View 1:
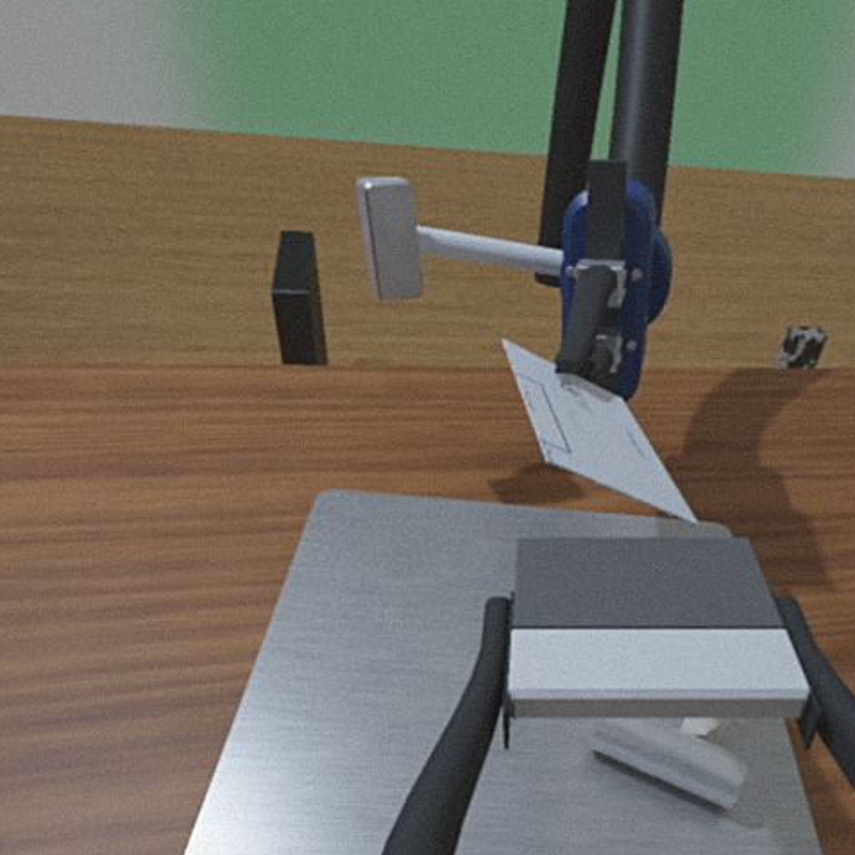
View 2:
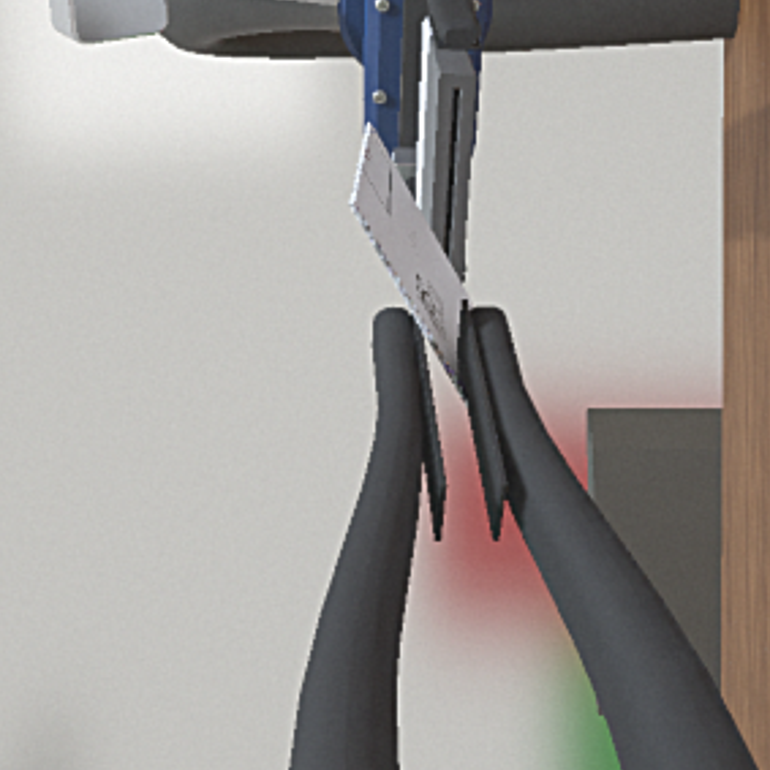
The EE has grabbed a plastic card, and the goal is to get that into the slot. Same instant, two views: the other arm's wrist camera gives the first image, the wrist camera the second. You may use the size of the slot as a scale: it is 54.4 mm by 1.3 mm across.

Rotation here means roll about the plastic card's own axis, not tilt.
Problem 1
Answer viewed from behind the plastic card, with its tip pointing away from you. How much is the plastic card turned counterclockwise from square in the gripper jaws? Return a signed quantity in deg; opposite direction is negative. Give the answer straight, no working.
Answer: +30
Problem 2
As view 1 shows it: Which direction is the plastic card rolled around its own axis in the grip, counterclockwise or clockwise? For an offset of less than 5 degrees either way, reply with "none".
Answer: Clockwise
